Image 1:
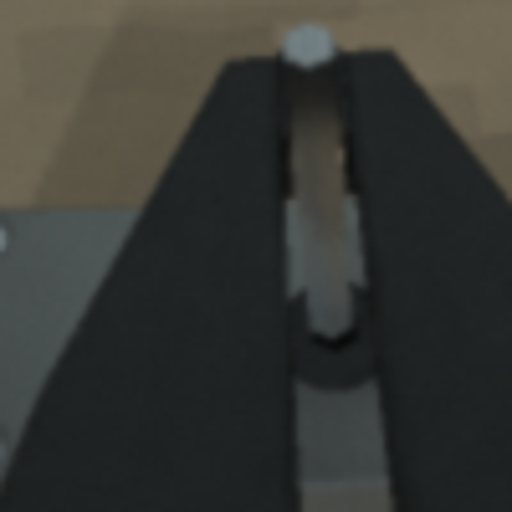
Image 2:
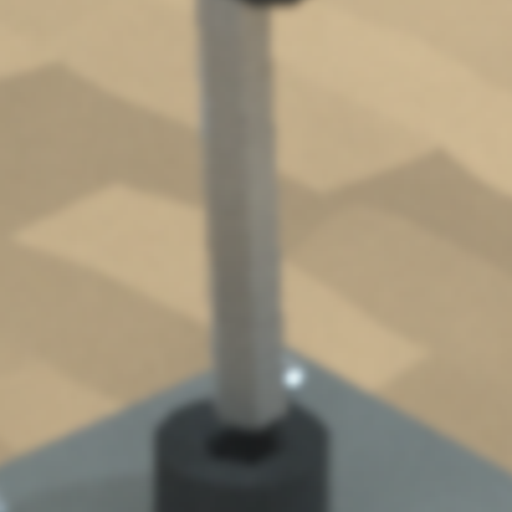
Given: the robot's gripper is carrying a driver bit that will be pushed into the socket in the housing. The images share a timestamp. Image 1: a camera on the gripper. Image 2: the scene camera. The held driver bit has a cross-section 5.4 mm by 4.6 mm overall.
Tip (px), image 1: (330, 319)
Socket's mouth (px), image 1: (335, 326)
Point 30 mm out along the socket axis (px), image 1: (341, 207)
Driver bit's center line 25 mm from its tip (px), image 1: (320, 200)
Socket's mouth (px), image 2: (241, 439)
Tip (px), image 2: (250, 408)
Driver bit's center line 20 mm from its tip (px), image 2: (239, 169)
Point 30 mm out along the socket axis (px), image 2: (244, 54)
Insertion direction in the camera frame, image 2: [-0.01, 0.93, 0.37]
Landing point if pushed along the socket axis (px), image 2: (249, 441)
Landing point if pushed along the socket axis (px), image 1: (330, 328)
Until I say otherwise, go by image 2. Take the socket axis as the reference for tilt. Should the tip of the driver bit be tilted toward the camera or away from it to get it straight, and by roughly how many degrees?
Toward the camera, 6.0°
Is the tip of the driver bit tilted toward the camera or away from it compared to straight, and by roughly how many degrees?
Away from the camera, 6.0°
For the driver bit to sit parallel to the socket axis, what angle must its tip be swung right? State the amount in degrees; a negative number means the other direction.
-2.4
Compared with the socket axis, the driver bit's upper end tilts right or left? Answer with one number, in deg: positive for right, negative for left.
-2.4
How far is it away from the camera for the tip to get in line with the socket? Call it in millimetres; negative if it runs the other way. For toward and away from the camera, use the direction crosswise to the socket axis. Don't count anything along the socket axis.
0.3
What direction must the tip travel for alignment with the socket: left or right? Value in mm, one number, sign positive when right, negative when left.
-0.5
